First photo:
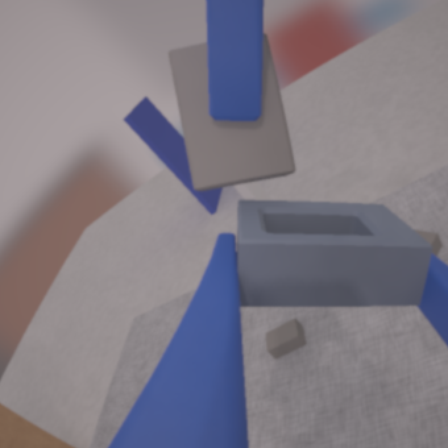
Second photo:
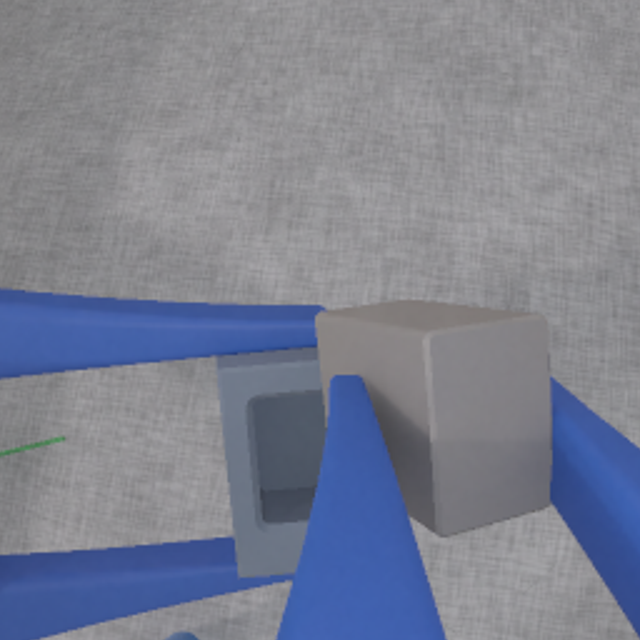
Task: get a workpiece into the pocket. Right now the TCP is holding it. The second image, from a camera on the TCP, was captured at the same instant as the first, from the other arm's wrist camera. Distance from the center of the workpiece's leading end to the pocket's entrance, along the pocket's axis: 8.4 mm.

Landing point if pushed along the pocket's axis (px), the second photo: [365, 367]
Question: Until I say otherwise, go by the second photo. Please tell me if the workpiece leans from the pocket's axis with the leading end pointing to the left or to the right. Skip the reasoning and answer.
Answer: Left
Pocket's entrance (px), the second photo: [308, 463]
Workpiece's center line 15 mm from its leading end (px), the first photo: [236, 138]
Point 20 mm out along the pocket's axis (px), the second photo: [318, 508]
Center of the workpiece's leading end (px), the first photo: [244, 182]
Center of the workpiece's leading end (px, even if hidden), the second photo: [372, 381]
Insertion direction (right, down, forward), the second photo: [-0.06, -0.41, 0.91]
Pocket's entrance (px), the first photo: [317, 220]
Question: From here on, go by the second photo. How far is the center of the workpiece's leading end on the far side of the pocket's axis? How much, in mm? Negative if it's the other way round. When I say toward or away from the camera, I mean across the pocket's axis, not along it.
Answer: -18
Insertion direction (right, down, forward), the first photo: [0.00, 0.91, 0.41]
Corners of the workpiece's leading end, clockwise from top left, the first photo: [196, 190], [294, 172], [286, 176], [202, 191]
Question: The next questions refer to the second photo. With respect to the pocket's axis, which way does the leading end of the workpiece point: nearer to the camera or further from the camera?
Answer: Further
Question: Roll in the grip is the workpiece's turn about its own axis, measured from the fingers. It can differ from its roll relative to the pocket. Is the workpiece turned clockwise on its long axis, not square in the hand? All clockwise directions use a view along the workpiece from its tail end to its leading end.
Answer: No
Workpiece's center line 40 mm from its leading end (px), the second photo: [473, 418]
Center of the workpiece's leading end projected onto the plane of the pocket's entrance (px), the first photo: [244, 206]
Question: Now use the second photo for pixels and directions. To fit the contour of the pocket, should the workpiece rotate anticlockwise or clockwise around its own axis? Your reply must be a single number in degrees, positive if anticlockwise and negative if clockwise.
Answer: -1.2
